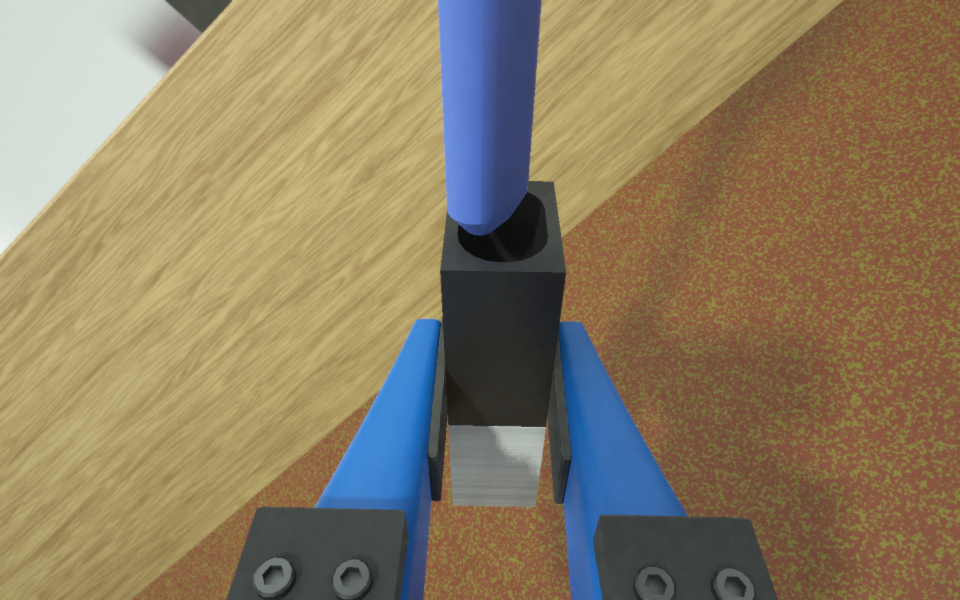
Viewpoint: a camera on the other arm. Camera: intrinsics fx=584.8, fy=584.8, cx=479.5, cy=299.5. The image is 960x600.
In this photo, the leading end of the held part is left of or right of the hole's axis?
Left
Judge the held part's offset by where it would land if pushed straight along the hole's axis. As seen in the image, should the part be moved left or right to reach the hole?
Right
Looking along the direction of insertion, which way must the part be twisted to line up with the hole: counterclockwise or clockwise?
counterclockwise
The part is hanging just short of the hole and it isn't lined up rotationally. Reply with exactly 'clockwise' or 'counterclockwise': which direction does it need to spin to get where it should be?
counterclockwise
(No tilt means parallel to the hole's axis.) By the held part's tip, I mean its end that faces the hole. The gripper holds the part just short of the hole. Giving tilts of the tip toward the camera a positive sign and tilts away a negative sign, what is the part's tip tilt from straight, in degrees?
-3°
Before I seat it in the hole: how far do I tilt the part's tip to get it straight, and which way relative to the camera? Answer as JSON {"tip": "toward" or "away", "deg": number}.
{"tip": "toward", "deg": 3}
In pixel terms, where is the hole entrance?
[502, 221]
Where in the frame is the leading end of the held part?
[488, 219]
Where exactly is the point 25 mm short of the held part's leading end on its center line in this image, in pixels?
[490, 57]
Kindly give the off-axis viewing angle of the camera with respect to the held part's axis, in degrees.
53°
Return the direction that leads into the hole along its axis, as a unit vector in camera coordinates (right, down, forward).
[0.00, 0.74, 0.67]
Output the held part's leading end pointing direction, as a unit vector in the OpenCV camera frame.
[0.00, 0.71, 0.70]
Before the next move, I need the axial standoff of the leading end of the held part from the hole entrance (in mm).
0.3 mm
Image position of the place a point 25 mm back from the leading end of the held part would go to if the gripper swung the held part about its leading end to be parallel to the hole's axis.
[490, 53]
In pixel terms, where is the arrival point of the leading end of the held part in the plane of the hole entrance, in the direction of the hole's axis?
[488, 221]
